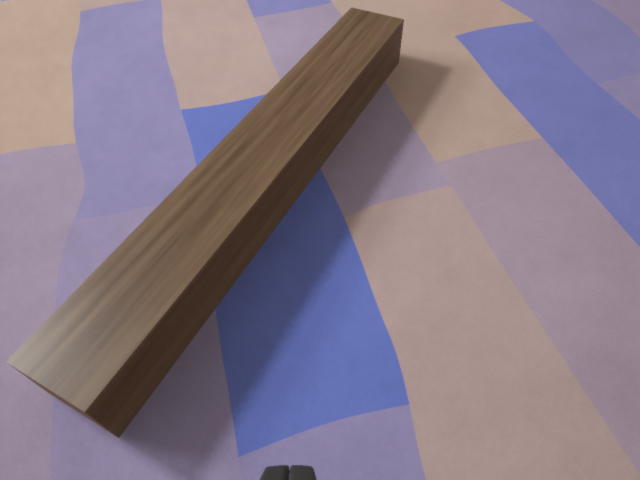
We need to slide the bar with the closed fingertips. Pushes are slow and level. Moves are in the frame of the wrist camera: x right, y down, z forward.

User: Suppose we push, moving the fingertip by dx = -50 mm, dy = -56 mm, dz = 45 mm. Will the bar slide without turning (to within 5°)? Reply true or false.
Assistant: false

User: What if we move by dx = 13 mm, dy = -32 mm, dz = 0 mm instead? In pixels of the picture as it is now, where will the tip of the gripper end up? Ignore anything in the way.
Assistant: (346, 342)

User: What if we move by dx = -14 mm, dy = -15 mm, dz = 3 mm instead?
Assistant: (233, 409)
